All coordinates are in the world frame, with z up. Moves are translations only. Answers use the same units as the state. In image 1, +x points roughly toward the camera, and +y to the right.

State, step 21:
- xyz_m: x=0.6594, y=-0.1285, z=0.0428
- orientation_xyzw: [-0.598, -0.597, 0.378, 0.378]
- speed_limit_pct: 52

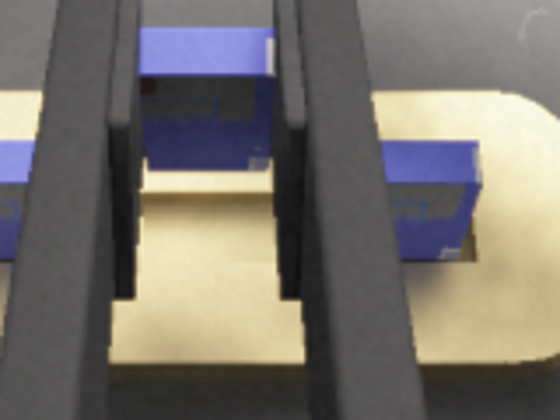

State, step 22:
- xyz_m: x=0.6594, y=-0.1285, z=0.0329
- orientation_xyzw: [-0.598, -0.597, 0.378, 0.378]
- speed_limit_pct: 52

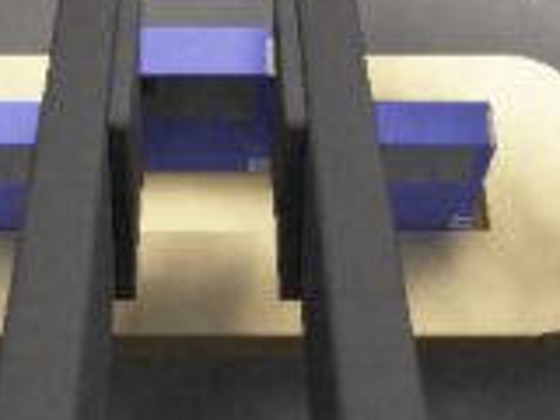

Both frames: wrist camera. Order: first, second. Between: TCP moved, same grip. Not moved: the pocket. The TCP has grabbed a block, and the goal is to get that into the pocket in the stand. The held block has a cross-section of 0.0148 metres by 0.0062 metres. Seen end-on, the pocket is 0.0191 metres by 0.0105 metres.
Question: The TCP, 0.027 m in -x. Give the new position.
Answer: x=0.6324, y=-0.1285, z=0.0329
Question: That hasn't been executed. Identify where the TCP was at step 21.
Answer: x=0.6594, y=-0.1285, z=0.0428
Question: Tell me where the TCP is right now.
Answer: x=0.6594, y=-0.1285, z=0.0329
